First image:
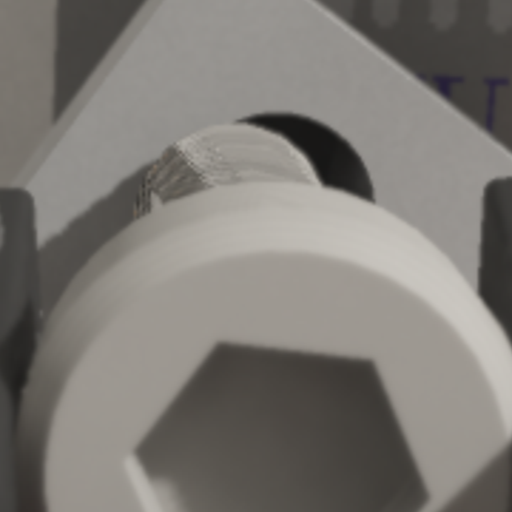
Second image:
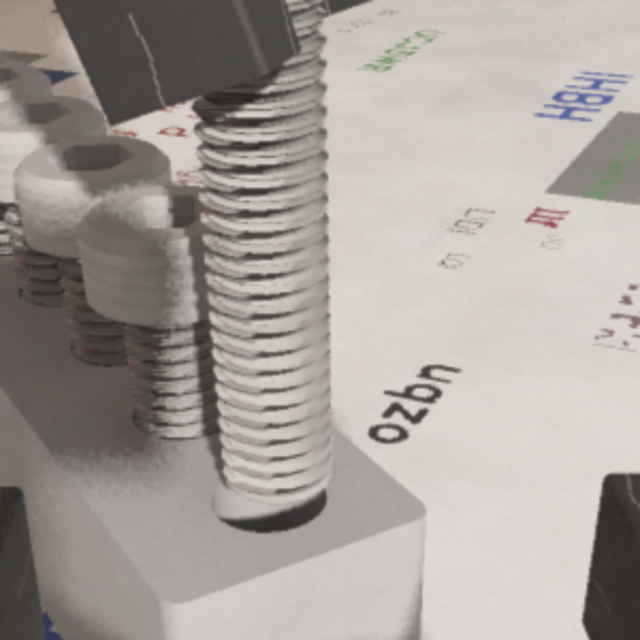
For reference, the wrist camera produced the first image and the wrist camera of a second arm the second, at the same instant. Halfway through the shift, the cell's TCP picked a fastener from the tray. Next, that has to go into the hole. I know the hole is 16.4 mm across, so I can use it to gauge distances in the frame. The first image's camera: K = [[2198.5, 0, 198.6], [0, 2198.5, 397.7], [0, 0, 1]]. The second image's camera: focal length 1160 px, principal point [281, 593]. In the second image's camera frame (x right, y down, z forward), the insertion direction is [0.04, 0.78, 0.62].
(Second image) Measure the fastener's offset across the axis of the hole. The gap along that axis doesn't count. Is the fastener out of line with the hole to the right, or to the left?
right
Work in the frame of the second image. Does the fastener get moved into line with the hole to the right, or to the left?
left
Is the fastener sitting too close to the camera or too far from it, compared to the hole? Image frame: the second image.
Too far
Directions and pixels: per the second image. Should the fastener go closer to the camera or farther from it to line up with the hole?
Closer
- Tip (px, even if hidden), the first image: [231, 217]
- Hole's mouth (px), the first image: [276, 210]
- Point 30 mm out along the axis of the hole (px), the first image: [294, 276]
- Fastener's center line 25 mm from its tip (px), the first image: [240, 270]
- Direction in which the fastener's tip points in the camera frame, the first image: [-0.01, -0.23, 0.97]
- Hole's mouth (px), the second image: [268, 499]
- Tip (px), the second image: [278, 475]
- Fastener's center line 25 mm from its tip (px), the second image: [269, 310]
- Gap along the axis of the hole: 2 mm
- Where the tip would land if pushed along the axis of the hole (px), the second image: [278, 484]
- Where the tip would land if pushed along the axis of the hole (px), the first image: [230, 213]
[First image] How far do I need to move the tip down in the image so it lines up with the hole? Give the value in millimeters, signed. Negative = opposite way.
0
